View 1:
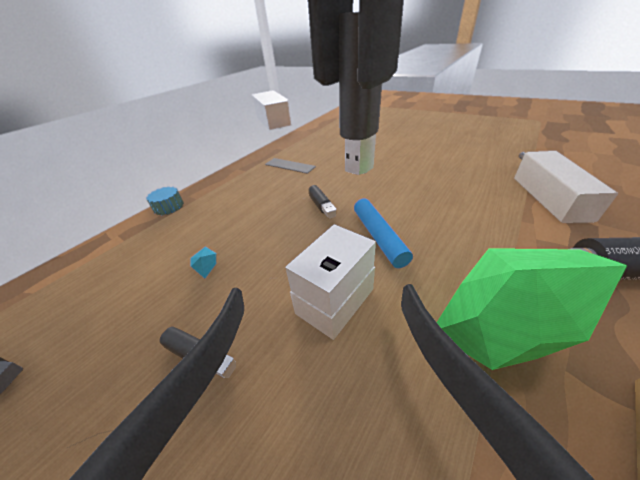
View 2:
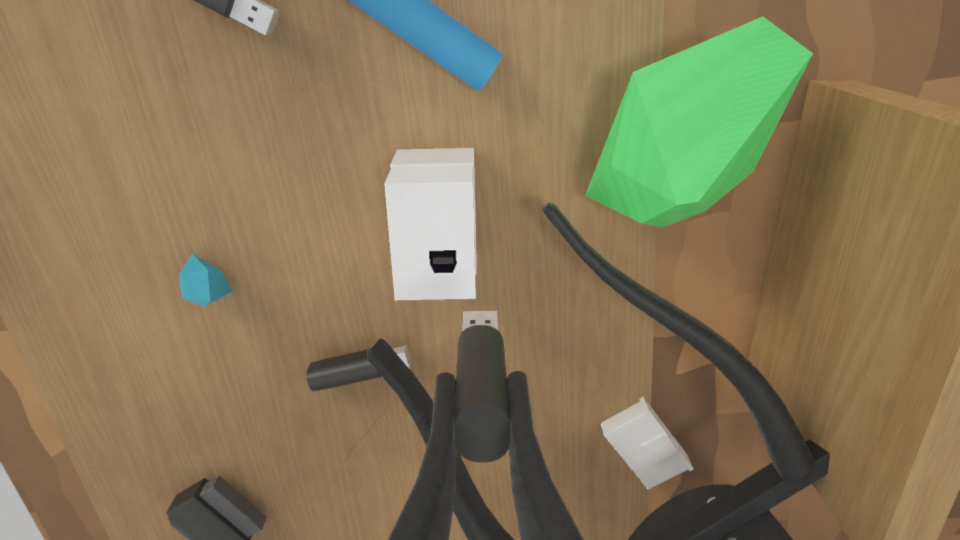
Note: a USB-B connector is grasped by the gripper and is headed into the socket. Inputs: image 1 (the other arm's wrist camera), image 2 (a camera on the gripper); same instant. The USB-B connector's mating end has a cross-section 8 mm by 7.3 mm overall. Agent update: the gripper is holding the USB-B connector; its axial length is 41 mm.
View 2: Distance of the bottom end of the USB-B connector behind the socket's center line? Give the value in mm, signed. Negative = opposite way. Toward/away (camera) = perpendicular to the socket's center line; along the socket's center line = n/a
-6
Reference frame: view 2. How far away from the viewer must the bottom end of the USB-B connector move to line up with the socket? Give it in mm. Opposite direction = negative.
6
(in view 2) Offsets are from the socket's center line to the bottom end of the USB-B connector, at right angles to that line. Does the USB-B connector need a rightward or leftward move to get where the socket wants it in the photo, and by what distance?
Leftward, 11 mm
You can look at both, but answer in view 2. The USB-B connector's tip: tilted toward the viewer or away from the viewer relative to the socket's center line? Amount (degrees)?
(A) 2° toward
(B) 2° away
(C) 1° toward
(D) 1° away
B
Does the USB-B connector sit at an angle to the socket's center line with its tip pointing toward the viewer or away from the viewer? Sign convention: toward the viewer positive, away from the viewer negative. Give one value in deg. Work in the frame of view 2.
-2
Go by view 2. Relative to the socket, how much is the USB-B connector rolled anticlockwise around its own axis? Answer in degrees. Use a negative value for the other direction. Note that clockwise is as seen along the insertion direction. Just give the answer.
0
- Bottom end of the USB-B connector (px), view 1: [357, 169]
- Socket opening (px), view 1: [329, 264]
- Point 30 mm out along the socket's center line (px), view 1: [325, 211]
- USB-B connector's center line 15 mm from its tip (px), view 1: [359, 123]
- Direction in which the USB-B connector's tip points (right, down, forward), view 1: [0.06, 0.78, 0.63]
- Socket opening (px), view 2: [443, 261]
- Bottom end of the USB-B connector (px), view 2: [480, 324]
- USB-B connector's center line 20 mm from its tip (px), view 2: [481, 369]
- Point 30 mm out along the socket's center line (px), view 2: [438, 308]
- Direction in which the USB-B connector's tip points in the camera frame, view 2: [0.00, -0.39, 0.92]
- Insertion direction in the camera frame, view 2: [0.00, -0.42, 0.91]
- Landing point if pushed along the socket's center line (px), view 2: [478, 244]
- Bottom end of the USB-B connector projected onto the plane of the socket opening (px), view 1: [356, 266]
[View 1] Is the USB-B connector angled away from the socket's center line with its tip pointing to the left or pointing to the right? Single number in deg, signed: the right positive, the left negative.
-1
